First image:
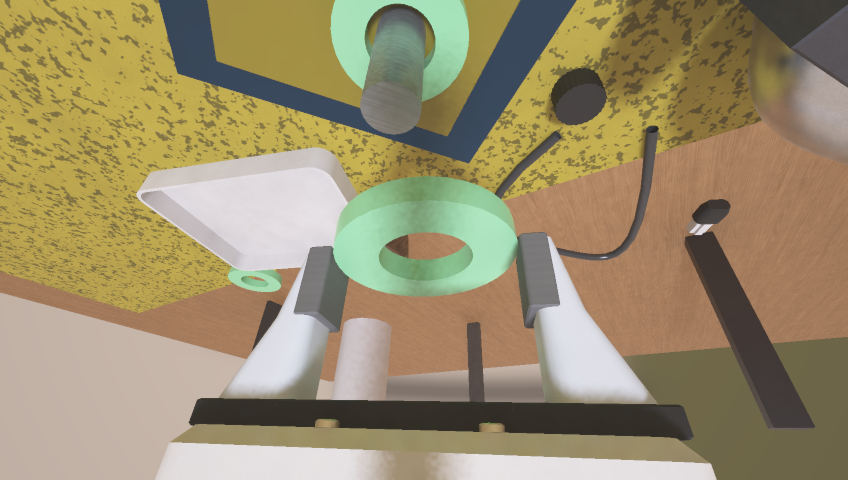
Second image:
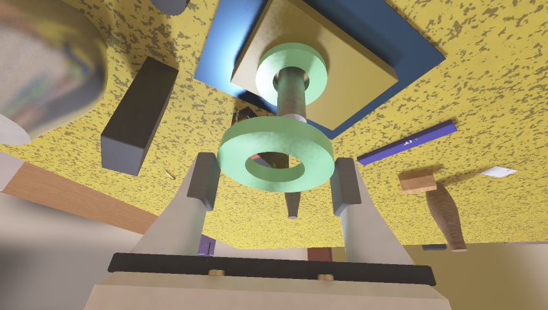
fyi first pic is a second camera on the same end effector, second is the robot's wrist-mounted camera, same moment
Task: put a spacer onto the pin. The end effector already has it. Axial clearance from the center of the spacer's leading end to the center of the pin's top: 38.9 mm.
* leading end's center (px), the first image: (425, 236)
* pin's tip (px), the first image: (390, 109)
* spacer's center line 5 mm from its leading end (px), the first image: (425, 250)
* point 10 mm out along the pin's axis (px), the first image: (387, 129)
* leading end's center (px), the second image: (276, 154)
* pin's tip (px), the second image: (291, 124)
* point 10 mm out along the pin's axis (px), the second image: (291, 135)
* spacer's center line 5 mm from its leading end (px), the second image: (275, 162)
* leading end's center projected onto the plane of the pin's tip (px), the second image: (278, 100)
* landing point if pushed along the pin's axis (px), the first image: (428, 153)
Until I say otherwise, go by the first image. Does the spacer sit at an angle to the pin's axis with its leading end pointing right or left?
left
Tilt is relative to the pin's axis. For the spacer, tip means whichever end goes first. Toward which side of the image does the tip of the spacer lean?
Left
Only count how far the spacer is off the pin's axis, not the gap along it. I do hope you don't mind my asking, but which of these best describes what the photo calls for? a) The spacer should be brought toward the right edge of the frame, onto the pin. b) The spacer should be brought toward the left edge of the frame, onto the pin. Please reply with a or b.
b
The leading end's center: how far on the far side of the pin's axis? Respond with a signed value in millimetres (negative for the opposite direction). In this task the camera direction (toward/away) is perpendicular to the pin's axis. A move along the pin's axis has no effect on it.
17.6
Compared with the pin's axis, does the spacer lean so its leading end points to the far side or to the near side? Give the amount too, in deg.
1 degree to the far side
